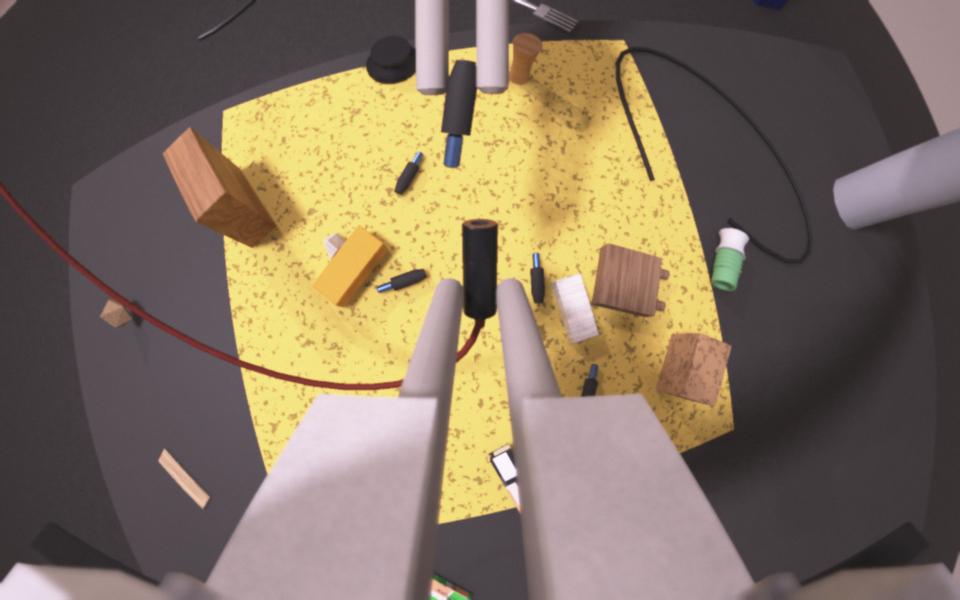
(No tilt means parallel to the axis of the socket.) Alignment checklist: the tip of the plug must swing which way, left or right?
right

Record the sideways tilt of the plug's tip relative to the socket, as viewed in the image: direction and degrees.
Left, 8°

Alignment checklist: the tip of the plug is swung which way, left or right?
left

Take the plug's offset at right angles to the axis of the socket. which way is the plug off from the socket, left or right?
left

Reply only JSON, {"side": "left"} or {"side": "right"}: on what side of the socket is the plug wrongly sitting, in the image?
{"side": "left"}

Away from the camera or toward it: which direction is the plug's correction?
Toward the camera.

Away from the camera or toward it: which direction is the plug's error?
Away from the camera.

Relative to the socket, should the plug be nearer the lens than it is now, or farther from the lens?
Nearer
